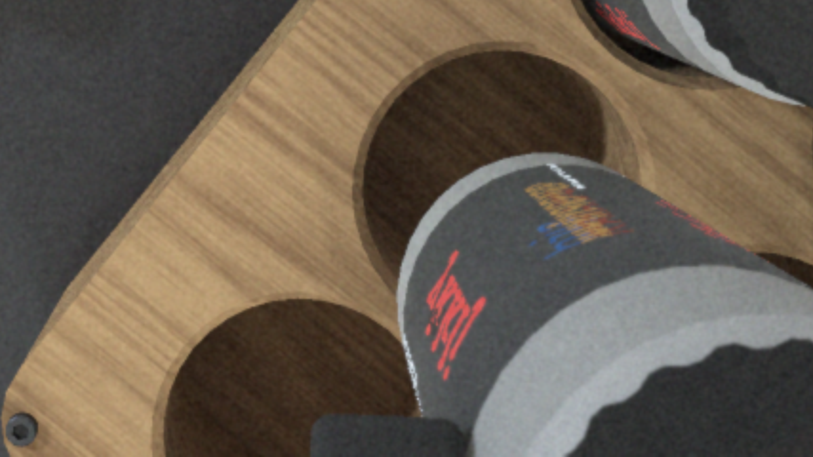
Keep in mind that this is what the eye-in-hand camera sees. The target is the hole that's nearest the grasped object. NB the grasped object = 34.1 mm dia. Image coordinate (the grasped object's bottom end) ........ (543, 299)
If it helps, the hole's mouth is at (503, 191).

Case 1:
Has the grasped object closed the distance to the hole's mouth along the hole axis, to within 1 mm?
no
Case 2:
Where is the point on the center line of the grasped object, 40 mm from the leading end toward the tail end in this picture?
(643, 431)
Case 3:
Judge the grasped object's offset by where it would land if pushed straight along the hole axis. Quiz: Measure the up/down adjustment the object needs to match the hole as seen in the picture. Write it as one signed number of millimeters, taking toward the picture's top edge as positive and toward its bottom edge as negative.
+6 mm
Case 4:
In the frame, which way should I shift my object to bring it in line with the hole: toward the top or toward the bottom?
top
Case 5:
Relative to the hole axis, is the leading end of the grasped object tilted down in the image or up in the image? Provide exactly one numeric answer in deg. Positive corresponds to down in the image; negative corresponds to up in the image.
4
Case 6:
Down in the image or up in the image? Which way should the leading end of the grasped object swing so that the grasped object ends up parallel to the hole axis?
up
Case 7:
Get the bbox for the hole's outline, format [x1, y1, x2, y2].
[363, 52, 644, 329]
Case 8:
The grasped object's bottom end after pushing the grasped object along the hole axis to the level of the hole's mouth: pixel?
(502, 231)
